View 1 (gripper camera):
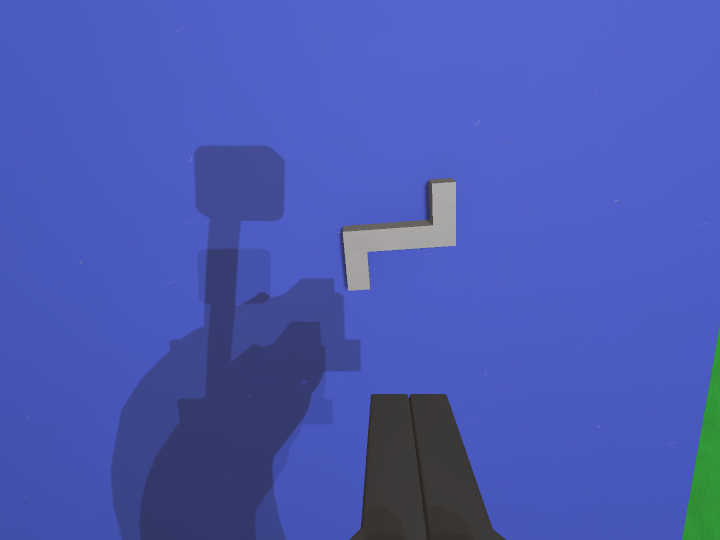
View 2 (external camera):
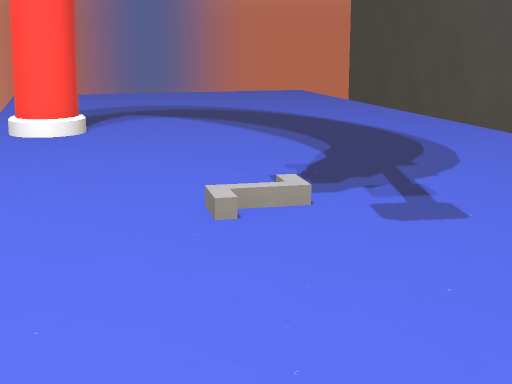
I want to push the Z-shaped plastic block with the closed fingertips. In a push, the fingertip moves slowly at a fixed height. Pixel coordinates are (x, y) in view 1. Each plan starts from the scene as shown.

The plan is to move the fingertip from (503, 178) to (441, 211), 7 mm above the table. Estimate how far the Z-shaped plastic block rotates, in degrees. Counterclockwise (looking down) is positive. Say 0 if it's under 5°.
0

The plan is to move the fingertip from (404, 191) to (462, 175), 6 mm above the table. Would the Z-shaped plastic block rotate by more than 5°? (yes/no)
yes

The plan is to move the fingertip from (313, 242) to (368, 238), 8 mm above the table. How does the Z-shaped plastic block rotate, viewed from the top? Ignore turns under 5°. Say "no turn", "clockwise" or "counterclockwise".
no turn

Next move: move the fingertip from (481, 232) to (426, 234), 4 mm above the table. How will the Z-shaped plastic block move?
It slides along with almost no turn.

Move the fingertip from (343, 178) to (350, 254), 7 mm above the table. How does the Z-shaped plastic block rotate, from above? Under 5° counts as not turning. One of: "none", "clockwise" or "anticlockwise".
anticlockwise

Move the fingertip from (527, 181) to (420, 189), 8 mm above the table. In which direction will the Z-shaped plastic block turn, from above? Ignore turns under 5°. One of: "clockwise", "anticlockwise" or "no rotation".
anticlockwise

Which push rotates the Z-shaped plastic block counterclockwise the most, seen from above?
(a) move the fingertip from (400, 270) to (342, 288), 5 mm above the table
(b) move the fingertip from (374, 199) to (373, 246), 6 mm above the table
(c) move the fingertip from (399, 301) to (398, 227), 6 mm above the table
(b)

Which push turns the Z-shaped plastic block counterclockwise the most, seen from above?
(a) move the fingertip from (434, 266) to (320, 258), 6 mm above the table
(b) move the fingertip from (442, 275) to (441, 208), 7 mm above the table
(b)

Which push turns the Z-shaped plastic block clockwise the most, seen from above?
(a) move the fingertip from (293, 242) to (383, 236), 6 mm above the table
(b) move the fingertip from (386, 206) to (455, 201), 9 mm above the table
(b)

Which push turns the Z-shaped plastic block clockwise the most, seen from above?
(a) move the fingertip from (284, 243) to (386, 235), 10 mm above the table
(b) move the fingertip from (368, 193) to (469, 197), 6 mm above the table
(b)
